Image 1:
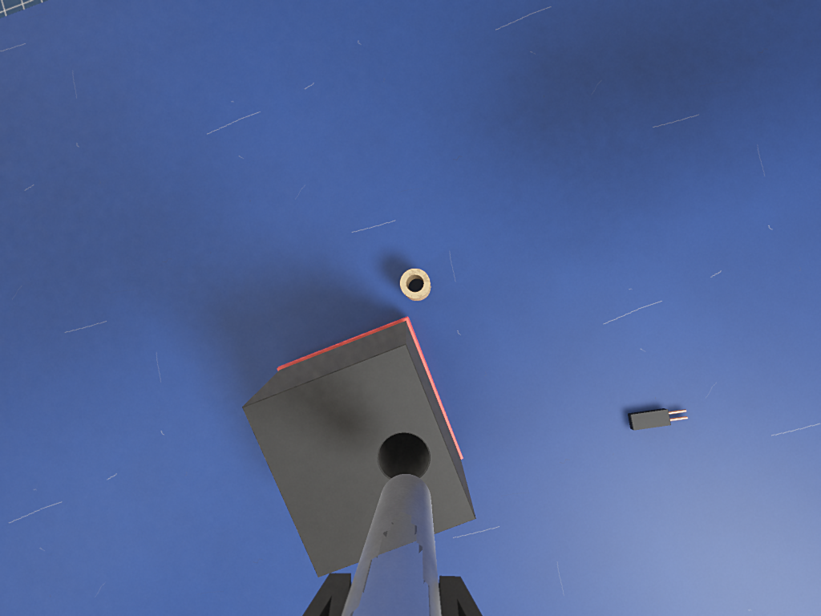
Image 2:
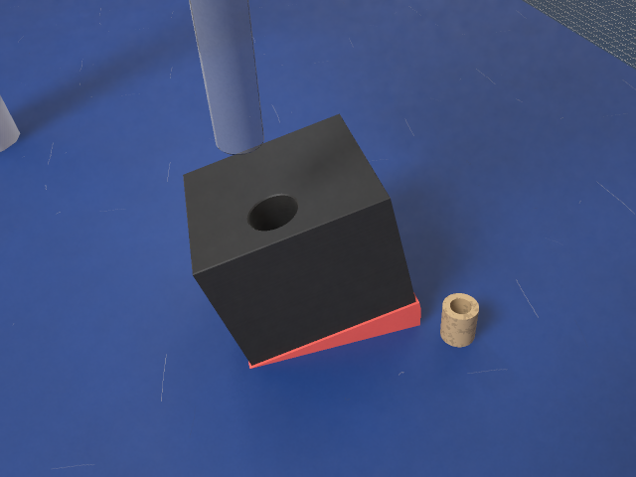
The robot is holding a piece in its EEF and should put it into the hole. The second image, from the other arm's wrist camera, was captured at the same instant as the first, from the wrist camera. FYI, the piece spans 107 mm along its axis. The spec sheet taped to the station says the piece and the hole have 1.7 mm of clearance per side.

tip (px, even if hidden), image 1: [405, 499]
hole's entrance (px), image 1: [403, 457]
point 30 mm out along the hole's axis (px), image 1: [403, 493]
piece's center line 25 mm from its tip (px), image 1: [403, 520]
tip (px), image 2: [240, 142]
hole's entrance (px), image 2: [272, 211]
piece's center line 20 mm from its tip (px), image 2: [232, 90]
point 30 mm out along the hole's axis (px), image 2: [244, 149]
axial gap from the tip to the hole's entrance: 33.6 mm
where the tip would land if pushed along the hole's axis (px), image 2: [272, 213]
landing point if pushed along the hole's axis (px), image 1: [405, 458]
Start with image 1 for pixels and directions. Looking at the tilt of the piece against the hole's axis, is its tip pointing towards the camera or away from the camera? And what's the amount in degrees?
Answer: 14 degrees away
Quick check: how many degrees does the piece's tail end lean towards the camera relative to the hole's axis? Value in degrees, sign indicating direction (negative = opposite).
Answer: 14
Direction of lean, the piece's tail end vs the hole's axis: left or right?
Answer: left
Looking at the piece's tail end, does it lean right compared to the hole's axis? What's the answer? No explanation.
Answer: no
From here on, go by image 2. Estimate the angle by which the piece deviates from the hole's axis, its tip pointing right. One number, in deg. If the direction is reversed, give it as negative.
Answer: -13
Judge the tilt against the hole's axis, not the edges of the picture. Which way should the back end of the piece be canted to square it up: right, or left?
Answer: It should be canted left.
